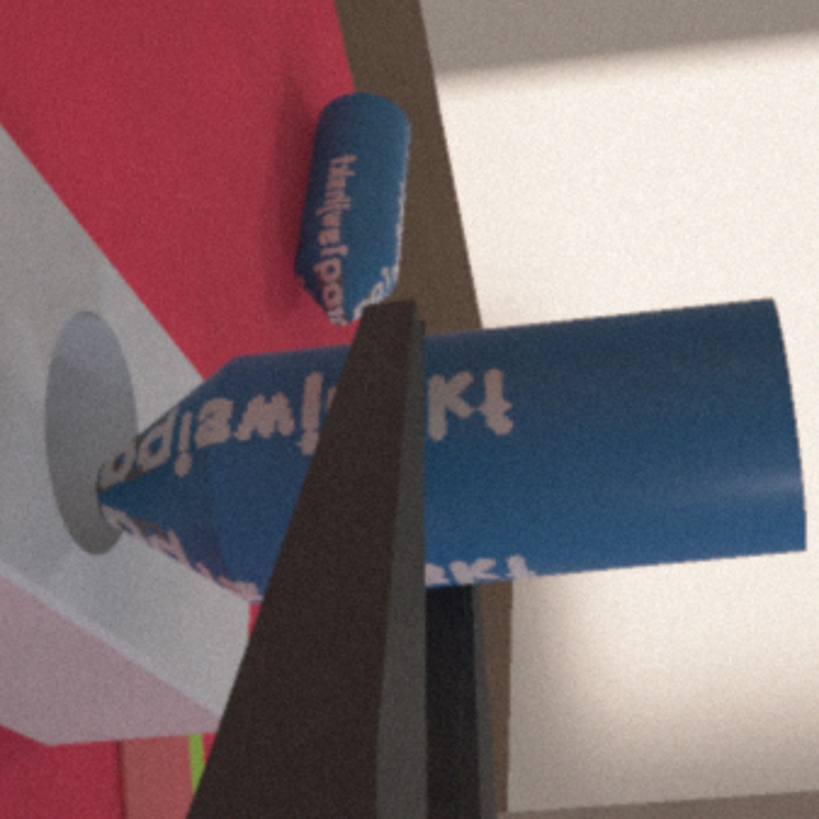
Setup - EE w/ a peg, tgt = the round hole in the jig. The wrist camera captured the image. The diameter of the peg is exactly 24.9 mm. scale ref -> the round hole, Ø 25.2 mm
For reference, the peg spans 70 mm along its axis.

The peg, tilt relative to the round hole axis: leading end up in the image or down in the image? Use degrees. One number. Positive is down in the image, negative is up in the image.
1
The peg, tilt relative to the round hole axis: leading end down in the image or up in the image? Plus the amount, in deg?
1° down
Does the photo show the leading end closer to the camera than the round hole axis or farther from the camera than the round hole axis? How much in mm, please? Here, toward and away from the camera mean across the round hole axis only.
0.8 mm closer
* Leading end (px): (107, 492)
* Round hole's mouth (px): (95, 431)
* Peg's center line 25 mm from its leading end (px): (345, 467)
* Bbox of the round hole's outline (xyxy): [45, 311, 138, 554]
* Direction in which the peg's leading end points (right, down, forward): [-0.99, 0.12, 0.09]
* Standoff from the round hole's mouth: 1.3 mm
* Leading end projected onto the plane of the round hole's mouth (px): (95, 493)
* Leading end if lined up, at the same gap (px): (107, 430)
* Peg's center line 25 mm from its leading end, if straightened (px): (346, 470)
